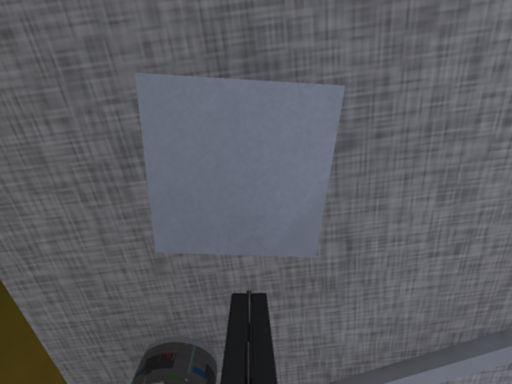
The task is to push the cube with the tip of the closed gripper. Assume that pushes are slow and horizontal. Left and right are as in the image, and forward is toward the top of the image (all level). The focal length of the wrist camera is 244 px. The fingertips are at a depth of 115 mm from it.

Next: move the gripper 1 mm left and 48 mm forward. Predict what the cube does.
It slides along with almost no turn.
